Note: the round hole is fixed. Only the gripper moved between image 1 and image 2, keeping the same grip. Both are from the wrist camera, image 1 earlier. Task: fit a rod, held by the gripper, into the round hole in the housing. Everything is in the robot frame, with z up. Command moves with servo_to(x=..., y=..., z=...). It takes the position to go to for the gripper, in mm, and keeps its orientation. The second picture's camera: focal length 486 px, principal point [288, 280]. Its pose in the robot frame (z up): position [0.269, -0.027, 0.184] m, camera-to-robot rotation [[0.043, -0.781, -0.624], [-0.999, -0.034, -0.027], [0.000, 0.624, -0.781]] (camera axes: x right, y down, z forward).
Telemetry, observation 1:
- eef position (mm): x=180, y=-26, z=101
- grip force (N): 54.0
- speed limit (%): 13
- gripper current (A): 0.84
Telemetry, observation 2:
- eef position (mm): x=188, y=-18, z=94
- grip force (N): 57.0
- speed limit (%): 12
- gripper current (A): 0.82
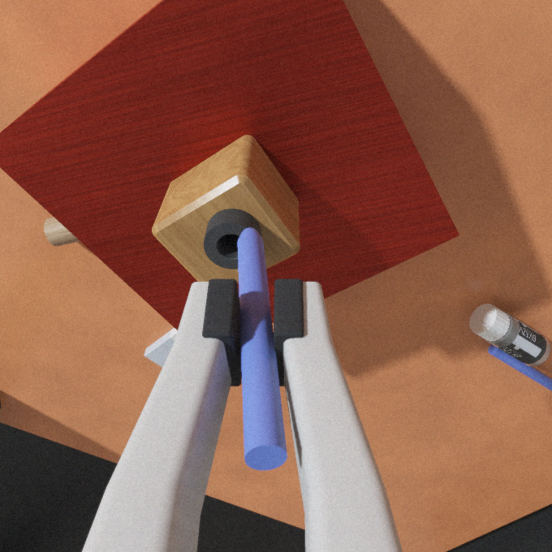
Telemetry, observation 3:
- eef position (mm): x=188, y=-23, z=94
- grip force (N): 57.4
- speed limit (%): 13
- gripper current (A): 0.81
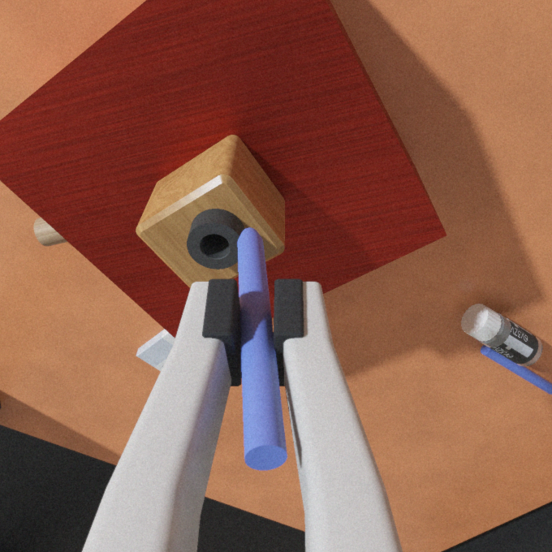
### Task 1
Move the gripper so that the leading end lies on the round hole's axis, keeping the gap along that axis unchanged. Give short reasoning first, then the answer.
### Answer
Now at x=188, y=-23, z=94
Move by x=-7, y=11, z=0
x: 188 - 7 = 181
y: -23 + 11 = -12
z: 94 + 0 = 94
Final answer: servo_to(x=181, y=-12, z=94)
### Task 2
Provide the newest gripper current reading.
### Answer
0.81 A
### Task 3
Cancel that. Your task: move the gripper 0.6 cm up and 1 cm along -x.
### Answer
servo_to(x=178, y=-23, z=100)
